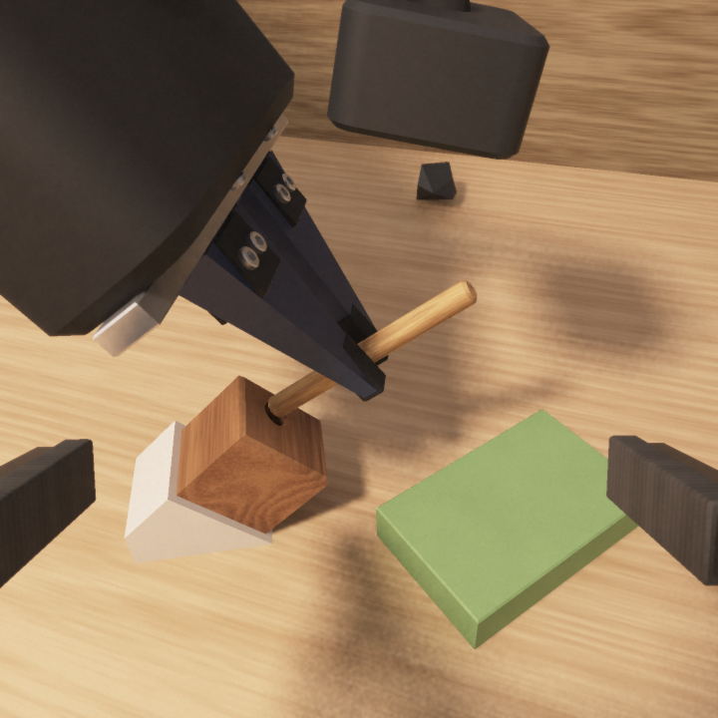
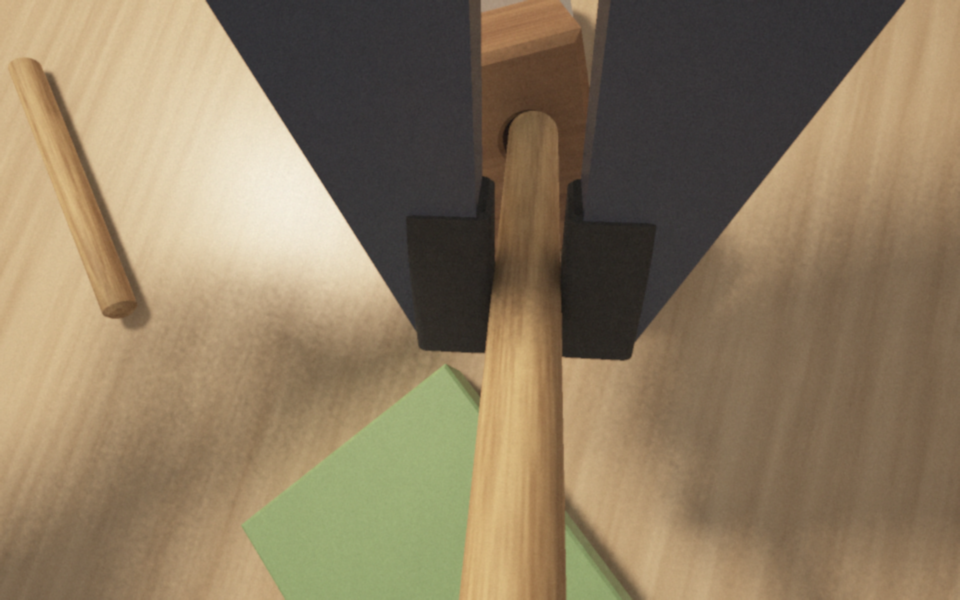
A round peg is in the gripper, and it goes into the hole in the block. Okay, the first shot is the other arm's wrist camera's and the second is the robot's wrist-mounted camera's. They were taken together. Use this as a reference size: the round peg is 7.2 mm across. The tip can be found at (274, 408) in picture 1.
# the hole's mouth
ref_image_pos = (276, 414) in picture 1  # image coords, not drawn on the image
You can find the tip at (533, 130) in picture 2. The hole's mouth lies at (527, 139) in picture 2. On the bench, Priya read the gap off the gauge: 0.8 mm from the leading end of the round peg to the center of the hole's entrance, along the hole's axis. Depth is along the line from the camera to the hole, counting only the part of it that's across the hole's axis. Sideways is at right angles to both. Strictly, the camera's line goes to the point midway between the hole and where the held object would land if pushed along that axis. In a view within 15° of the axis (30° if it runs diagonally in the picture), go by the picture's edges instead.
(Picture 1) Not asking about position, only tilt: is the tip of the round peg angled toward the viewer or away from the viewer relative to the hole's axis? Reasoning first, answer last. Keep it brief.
If it were straight, the round peg would be seen about 59° from end-on
It's seen about 56° from end-on
Its tail end leans 59 - 56 = 3° toward the viewer, so its tip points away from the viewer
Answer: Away
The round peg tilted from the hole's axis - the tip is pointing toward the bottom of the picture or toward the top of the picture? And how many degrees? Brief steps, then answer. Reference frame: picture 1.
Tip at (274, 408)
50 mm back along its center line: (401, 332)
If it were straight, that would be at (387, 307)
The difference has a component of 27.8 px toward the bottom of the picture
At about 3.52 px/mm, that's 27.8 / 3.52 = 7.9 mm
Its tail end leans asin(7.9 / 50) = 9° that way, so its tip points toward the top of the picture
Answer: 9 deg up
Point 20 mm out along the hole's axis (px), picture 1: (318, 376)
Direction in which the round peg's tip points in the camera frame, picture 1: [-0.77, 0.46, 0.44]
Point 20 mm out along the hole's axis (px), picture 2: (542, 195)
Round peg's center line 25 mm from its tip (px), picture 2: (529, 227)
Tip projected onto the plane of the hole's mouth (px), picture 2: (532, 129)
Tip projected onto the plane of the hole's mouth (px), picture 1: (272, 409)
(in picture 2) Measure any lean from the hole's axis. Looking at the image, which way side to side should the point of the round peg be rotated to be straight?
Left
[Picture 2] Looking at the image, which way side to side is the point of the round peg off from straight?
Right
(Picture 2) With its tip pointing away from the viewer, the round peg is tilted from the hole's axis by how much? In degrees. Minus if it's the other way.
-5
